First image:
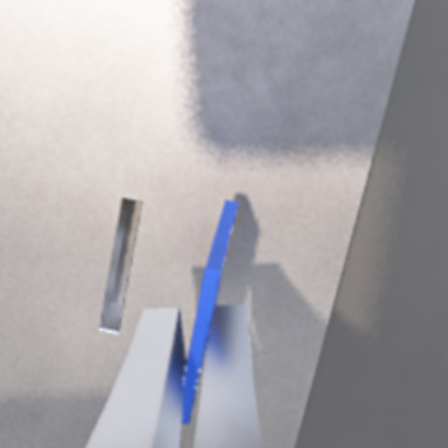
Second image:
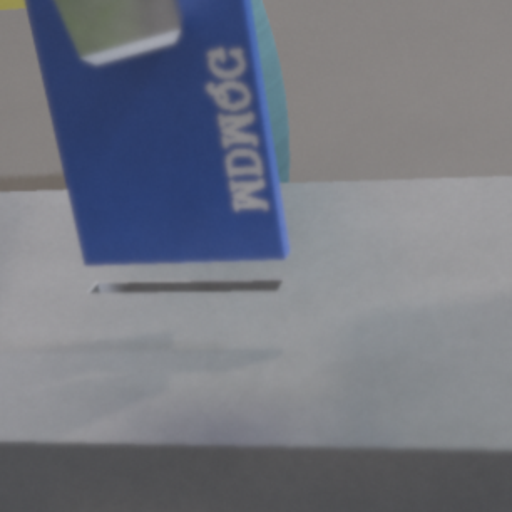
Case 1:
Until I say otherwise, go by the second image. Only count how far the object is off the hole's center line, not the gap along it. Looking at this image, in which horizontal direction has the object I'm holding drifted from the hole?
To the right.
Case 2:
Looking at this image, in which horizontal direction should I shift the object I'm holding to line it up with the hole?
To the left.
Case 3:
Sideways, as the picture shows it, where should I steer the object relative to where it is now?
Further left
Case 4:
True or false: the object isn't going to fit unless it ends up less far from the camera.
False
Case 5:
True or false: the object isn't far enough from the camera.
True
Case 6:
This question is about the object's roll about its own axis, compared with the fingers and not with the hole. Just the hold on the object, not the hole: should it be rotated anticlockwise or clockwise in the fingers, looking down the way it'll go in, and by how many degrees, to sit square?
Anticlockwise, 15°
